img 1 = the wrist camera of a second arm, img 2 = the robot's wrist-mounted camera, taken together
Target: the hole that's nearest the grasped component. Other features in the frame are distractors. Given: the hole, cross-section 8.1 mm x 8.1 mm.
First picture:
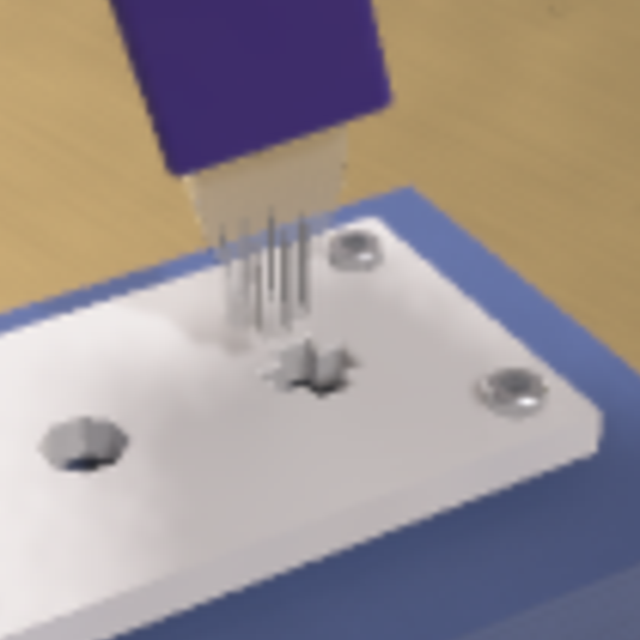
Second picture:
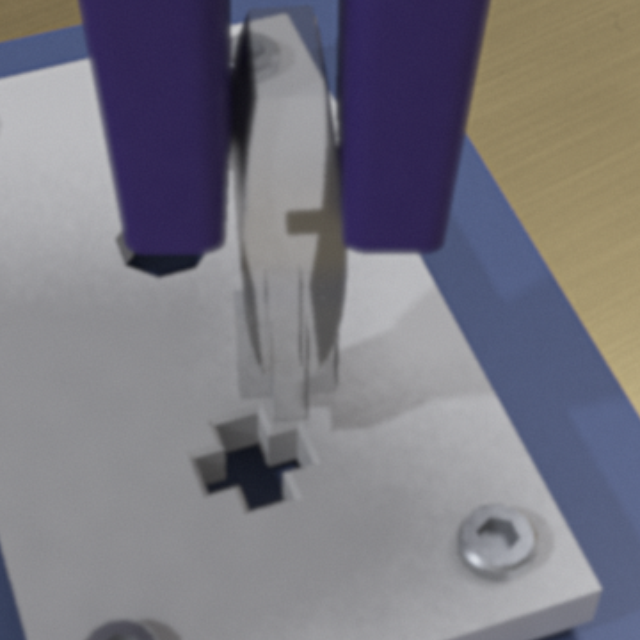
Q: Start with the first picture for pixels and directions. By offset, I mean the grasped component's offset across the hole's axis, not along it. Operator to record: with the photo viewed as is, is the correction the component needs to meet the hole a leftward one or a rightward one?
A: Rightward
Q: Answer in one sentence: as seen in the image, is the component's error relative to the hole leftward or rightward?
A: Its error is leftward.
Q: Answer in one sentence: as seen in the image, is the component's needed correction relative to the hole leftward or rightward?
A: Its needed correction is rightward.
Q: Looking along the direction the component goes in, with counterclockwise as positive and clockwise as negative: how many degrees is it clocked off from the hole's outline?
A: -15°
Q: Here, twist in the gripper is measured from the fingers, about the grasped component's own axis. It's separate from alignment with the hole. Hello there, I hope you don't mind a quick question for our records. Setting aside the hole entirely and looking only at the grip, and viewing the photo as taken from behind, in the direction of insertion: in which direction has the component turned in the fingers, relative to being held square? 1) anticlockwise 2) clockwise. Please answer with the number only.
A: 1
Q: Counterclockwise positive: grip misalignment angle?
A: +5°
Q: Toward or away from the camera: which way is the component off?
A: Away from the camera
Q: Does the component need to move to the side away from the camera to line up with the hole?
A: No
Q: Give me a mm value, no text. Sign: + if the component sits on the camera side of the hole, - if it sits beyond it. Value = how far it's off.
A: -1.8
